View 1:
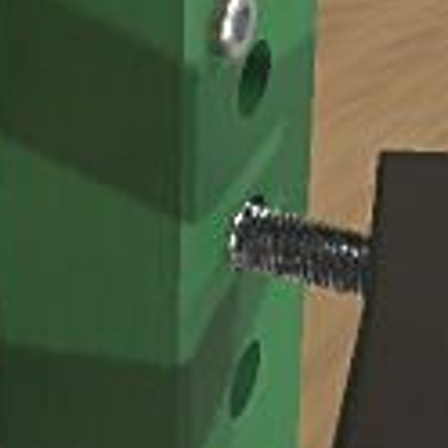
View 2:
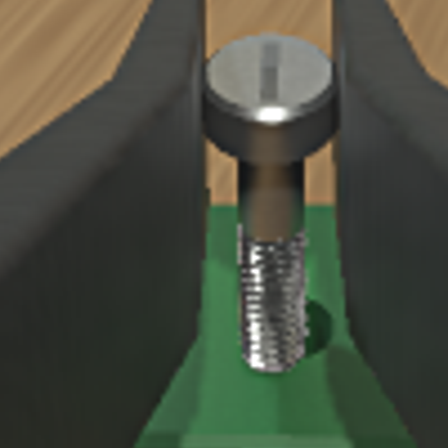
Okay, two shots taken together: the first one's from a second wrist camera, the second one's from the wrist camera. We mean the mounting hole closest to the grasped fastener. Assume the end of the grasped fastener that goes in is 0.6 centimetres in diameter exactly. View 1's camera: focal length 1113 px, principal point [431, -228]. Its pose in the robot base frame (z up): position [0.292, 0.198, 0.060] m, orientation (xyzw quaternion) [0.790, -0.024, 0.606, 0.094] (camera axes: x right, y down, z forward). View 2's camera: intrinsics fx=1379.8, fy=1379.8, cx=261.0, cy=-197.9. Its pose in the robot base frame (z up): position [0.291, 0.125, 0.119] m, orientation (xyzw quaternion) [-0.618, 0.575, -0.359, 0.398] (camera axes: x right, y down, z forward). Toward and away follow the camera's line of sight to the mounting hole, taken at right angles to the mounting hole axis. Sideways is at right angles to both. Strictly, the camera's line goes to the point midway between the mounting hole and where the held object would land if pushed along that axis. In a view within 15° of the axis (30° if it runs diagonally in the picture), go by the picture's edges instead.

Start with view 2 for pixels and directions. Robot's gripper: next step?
Move the grasped fastener 1.9 mm to the right and 2.8 mm away from the viewer. Then push it straight in.
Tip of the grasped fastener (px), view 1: [239, 234]
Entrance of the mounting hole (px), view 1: [249, 233]
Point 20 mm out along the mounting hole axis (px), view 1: [442, 280]
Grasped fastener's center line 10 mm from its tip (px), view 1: [336, 257]
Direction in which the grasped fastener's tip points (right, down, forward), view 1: [-0.96, -0.12, 0.25]
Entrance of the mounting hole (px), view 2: [294, 326]
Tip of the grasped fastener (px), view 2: [273, 349]
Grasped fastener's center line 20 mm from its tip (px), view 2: [270, 176]
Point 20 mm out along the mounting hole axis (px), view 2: [293, 155]
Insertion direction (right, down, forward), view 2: [0.01, 0.90, 0.43]
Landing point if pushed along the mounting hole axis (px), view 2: [273, 350]
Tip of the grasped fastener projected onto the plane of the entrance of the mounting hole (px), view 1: [238, 233]
